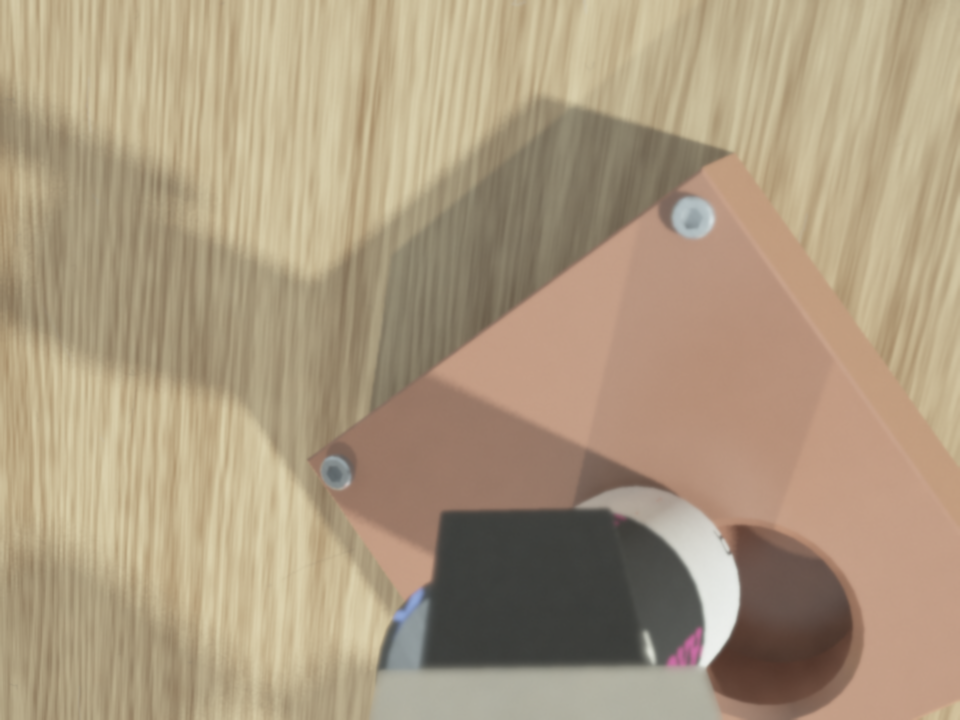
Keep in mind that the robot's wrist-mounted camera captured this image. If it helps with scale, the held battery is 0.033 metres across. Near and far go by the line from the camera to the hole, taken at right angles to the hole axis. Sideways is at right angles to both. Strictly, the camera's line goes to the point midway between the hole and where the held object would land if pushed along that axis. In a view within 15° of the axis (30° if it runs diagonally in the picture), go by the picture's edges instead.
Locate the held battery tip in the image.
(642, 582)

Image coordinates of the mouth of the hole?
(748, 621)

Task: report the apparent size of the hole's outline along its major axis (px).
206

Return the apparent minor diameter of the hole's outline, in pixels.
173

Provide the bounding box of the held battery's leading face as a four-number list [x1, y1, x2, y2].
[553, 487, 739, 678]

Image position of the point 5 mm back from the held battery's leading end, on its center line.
(633, 589)

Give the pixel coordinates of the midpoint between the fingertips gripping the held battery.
(528, 665)

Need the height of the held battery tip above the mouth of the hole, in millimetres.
5.1

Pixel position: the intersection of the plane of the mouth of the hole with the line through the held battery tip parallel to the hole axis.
(650, 570)

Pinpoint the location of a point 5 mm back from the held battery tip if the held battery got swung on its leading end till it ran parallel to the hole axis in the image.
(634, 595)

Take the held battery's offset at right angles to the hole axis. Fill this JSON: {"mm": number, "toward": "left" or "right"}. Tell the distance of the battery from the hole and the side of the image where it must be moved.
{"mm": 18.3, "toward": "right"}

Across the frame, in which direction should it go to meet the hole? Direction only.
right

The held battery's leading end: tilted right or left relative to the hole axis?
Right

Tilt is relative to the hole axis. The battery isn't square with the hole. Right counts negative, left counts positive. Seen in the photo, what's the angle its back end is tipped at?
6°

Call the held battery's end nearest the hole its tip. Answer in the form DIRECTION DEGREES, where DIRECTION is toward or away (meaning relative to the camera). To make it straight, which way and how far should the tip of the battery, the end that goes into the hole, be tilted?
toward 8

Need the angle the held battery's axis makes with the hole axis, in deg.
11
